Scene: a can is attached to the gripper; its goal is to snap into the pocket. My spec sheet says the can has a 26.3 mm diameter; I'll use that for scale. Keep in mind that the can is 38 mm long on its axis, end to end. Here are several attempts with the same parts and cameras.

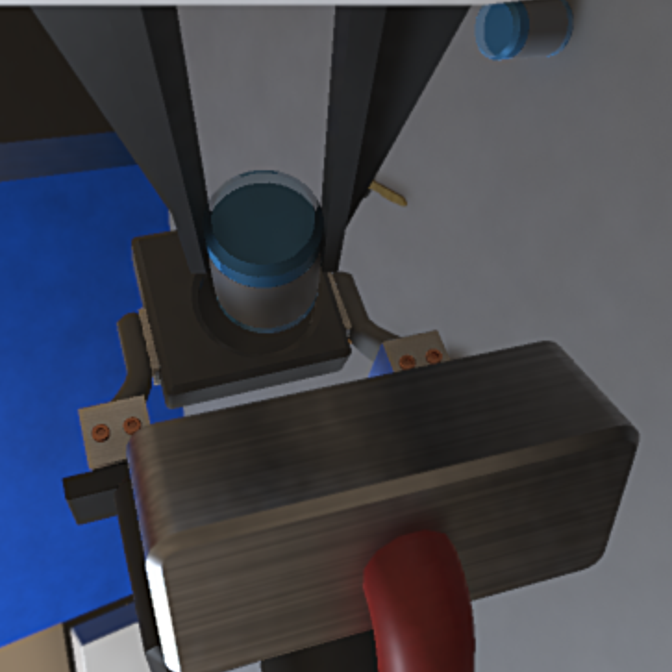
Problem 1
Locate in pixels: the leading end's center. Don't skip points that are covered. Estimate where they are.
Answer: (267, 288)
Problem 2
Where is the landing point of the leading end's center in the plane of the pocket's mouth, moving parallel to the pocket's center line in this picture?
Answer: (257, 322)
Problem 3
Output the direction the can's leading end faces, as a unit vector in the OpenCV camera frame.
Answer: [0.00, 0.37, 0.93]

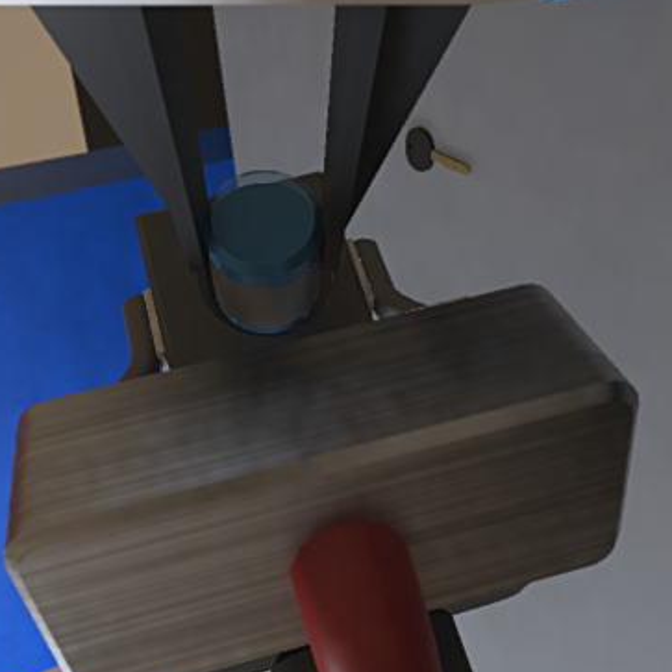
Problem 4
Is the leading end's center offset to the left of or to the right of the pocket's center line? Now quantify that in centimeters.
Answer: Left, 0.1 cm
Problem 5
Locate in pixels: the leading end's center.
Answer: (267, 288)
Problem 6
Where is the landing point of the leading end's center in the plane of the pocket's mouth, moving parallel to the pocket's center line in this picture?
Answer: (267, 294)
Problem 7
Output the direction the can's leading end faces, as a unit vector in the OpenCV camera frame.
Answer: [0.00, 0.37, 0.93]

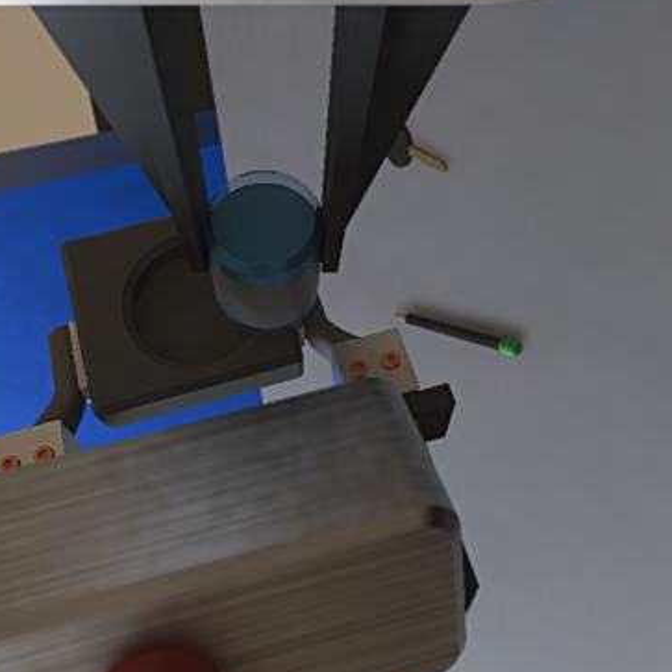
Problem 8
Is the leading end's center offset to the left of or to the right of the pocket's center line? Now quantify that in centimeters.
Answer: Right, 1.8 cm
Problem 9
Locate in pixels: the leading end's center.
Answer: (267, 288)
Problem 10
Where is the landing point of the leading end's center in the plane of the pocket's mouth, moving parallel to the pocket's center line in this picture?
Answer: (267, 289)
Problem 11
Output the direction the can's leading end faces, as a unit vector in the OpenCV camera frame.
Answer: [0.00, 0.37, 0.93]

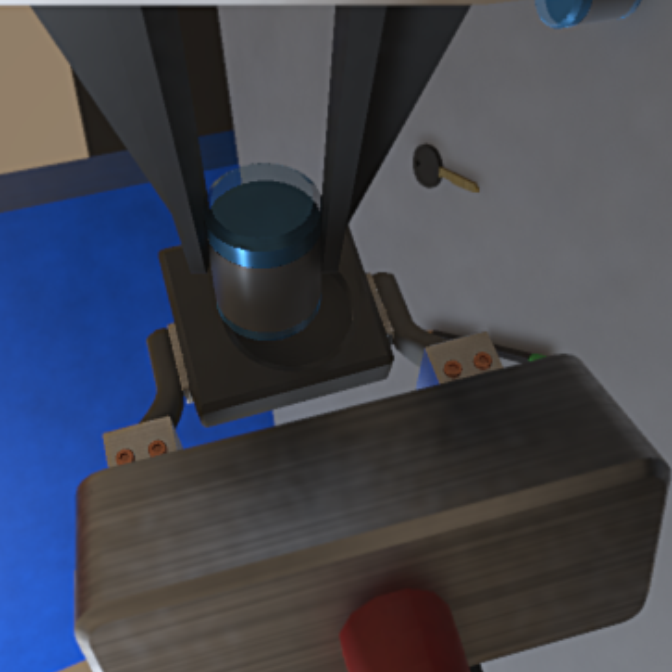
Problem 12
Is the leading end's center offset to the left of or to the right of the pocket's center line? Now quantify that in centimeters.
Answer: Left, 0.6 cm
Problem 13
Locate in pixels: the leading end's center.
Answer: (269, 302)
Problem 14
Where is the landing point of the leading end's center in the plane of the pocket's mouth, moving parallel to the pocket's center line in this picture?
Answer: (270, 320)
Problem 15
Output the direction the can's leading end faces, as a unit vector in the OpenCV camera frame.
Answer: [0.02, 0.57, 0.82]

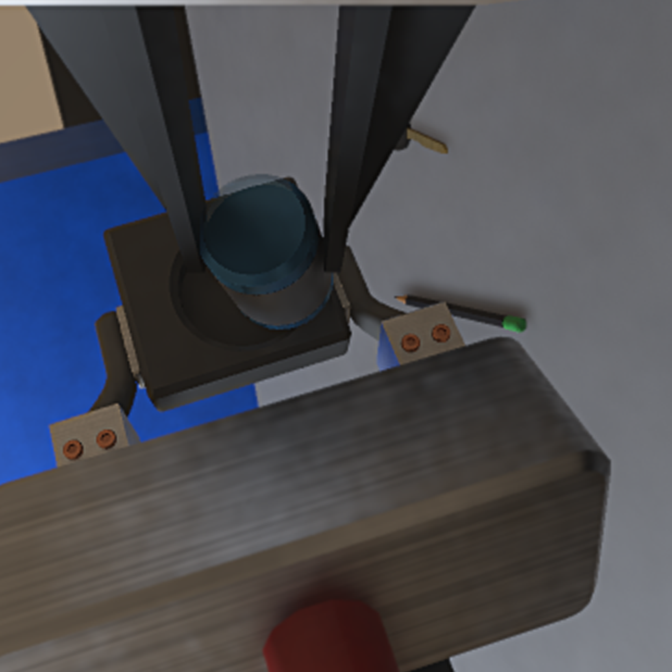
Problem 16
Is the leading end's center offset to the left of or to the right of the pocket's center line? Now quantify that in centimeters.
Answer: Right, 1.1 cm
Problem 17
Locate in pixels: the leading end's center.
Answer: (283, 282)
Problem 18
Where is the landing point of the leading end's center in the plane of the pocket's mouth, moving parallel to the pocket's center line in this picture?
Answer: (283, 285)
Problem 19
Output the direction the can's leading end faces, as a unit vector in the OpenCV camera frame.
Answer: [0.17, 0.28, 0.95]

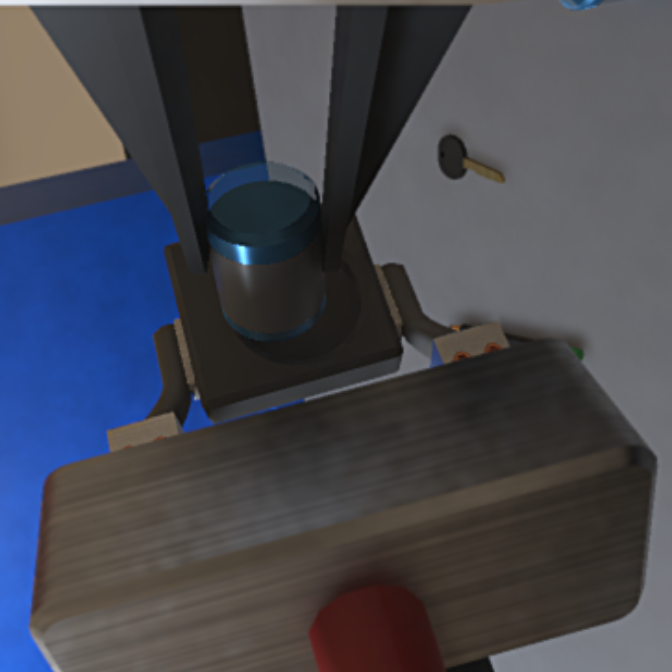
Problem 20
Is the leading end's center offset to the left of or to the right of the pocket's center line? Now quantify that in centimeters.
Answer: Left, 0.6 cm
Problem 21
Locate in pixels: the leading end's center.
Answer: (274, 304)
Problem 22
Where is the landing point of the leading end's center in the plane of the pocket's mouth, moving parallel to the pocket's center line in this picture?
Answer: (276, 317)
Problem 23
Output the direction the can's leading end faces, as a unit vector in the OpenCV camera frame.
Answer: [0.07, 0.61, 0.79]

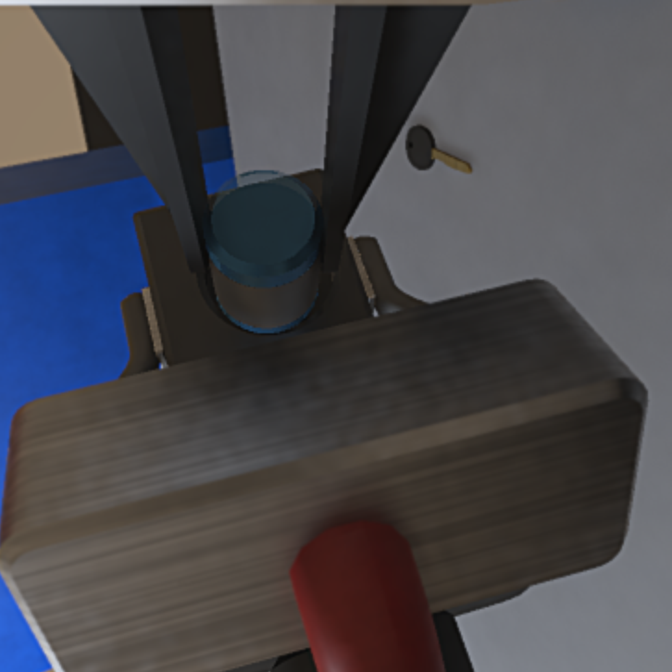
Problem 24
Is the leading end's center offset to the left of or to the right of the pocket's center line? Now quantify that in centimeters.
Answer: Left, 0.1 cm
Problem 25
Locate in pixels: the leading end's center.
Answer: (267, 288)
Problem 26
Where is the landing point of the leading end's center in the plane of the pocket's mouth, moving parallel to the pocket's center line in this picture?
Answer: (267, 290)
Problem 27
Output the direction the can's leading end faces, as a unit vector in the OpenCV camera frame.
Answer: [0.00, 0.37, 0.93]

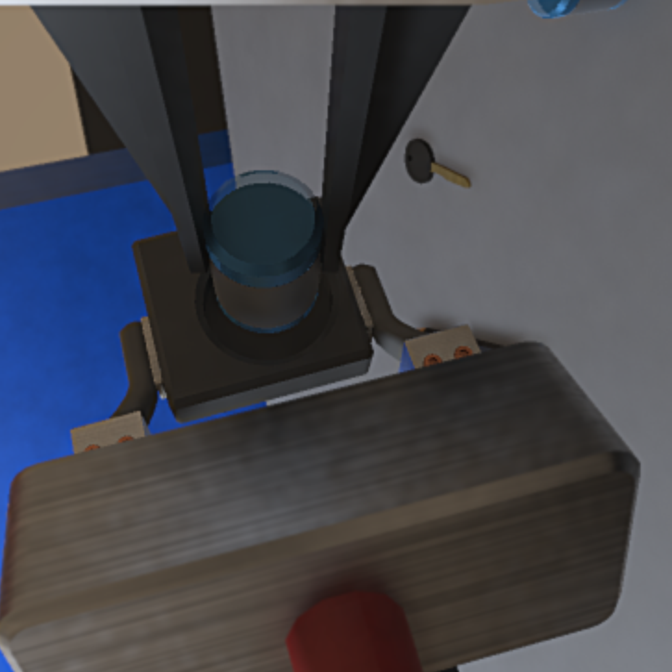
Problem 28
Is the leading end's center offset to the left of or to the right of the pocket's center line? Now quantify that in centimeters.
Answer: 0.0 cm
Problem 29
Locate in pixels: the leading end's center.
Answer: (267, 288)
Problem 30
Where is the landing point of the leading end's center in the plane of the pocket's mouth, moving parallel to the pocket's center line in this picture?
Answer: (267, 296)
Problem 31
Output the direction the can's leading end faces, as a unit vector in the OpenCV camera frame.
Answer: [0.00, 0.37, 0.93]
